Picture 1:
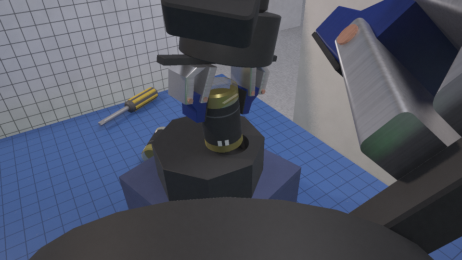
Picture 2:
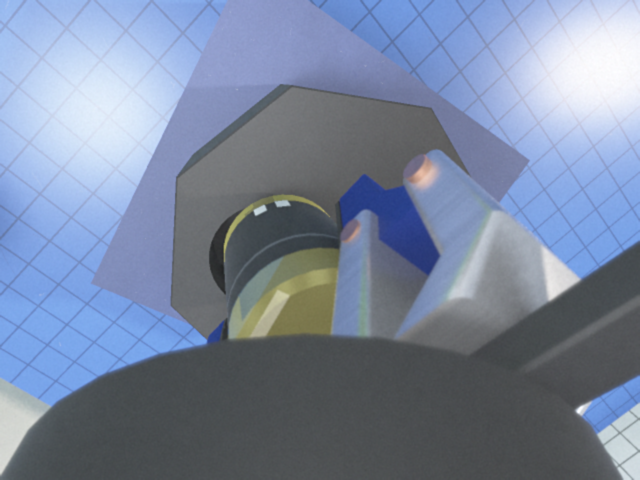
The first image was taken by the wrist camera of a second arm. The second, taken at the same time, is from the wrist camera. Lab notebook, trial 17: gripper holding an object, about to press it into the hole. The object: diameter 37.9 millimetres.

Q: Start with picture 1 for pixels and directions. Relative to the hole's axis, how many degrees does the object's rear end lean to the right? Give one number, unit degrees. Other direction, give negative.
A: -4
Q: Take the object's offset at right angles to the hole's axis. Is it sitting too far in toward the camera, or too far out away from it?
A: Too far in toward the camera
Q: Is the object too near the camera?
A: Yes
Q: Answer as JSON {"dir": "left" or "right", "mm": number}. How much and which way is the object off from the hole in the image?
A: {"dir": "left", "mm": 5.8}
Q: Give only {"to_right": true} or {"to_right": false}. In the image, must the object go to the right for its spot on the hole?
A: {"to_right": true}
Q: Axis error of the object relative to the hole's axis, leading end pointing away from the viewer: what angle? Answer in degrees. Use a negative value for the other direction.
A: 0
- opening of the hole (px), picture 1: (229, 142)
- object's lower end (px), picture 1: (224, 141)
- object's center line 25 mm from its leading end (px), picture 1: (221, 121)
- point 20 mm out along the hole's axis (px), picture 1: (229, 126)
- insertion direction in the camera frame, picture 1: [0.02, 0.81, 0.58]
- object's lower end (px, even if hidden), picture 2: (281, 249)
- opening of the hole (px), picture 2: (267, 259)
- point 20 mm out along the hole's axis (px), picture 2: (270, 284)
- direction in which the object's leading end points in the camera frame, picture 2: [-0.21, -0.33, 0.92]
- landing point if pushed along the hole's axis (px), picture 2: (280, 244)
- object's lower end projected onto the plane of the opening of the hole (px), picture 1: (224, 145)
